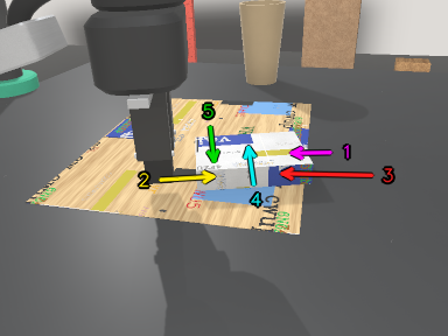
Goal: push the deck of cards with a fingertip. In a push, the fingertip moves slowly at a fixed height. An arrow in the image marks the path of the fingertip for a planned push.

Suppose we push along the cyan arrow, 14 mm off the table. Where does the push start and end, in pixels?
From (253, 184) to (248, 147)

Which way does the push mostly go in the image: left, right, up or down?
up

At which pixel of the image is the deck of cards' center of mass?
(249, 158)

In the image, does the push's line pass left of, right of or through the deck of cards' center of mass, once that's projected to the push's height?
Through it

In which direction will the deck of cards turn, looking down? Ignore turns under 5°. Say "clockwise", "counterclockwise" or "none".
none
